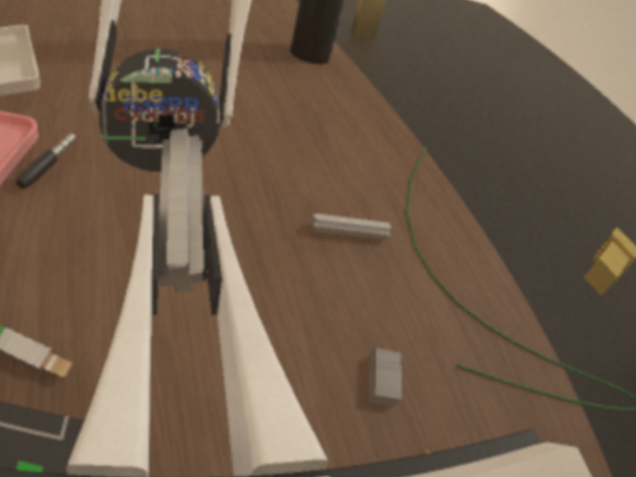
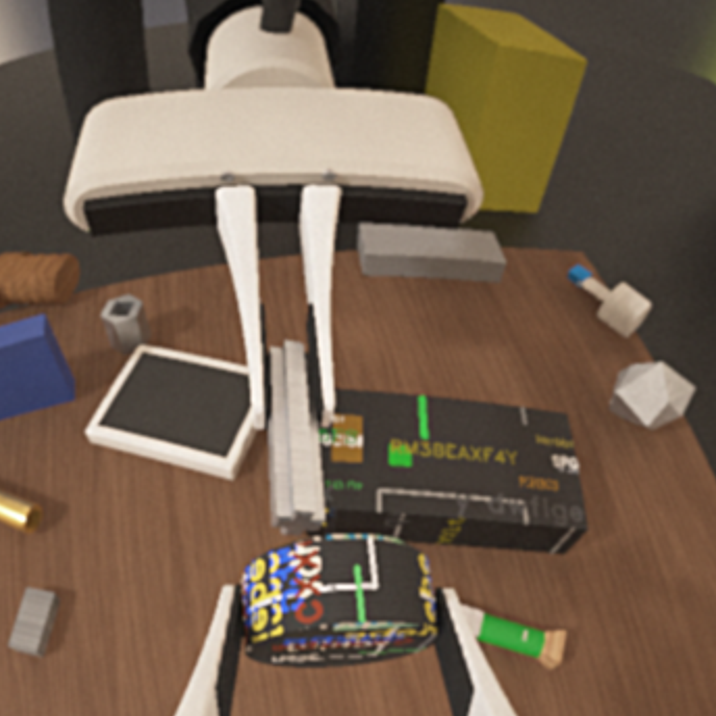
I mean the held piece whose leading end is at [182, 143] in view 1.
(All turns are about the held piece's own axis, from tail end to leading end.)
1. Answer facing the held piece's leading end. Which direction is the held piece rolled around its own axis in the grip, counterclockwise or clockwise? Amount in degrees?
clockwise, 13°
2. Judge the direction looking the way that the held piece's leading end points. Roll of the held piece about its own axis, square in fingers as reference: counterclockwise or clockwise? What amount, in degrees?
counterclockwise, 13°
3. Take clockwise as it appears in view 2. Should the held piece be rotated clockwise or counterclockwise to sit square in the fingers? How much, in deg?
counterclockwise, 13°
